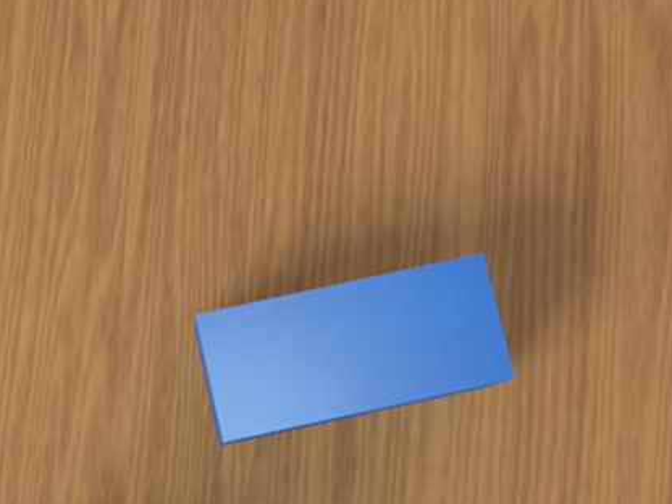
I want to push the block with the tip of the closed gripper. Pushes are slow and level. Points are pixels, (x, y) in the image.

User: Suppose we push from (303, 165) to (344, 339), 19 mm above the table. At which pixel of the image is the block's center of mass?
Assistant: (346, 353)

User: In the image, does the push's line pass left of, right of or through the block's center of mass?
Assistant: Through it

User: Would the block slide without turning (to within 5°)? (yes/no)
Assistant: yes
